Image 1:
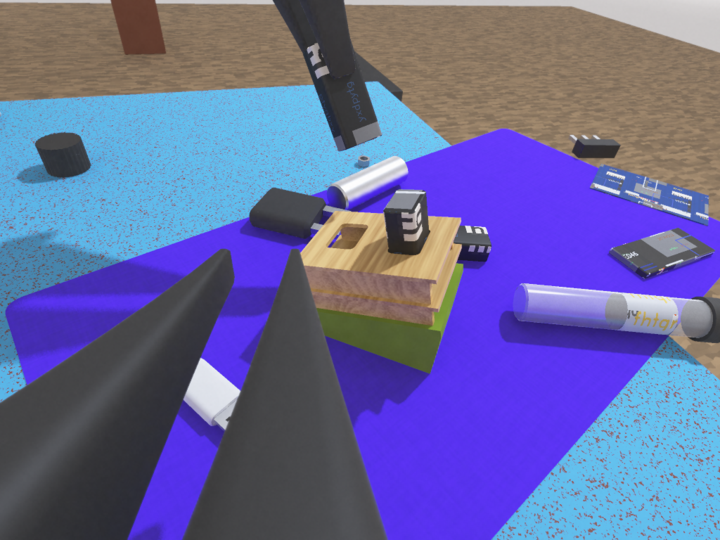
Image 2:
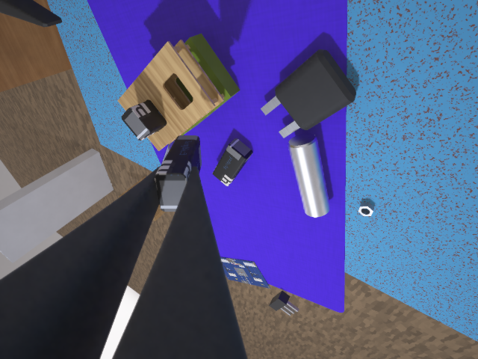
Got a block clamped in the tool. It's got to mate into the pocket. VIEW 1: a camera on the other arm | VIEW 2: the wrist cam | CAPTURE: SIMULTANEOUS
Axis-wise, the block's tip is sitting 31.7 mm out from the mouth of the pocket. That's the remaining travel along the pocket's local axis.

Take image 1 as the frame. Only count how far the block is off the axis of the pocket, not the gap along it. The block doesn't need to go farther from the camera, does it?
No, it doesn't.
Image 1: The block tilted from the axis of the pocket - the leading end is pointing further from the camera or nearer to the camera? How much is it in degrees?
Nearer, 18°
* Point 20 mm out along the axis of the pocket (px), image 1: (339, 198)
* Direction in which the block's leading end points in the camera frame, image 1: [0.34, 0.89, 0.29]
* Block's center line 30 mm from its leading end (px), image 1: (339, 82)
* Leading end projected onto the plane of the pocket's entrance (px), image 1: (369, 200)
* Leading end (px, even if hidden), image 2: (189, 151)
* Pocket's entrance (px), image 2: (177, 92)
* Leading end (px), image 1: (360, 143)
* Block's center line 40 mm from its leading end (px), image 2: (176, 184)
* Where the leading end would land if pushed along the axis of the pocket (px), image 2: (211, 133)
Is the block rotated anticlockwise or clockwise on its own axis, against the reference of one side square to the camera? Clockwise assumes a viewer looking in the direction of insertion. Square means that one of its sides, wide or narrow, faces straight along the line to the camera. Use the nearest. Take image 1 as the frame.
Anticlockwise
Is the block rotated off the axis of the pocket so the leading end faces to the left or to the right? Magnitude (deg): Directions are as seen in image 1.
Right, 10°
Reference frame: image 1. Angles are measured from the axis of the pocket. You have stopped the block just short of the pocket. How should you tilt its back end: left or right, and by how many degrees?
Right, 10°
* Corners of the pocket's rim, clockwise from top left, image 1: (342, 223), (369, 224), (352, 249), (323, 247)
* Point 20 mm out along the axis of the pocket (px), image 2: (160, 99)
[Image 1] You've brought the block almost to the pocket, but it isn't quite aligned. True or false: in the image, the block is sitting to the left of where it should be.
False
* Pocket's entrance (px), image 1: (347, 235)
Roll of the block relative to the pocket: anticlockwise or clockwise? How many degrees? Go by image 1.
Clockwise, 38°
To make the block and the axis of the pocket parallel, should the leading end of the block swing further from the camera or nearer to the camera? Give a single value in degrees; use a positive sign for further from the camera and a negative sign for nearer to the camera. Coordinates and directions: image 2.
-18
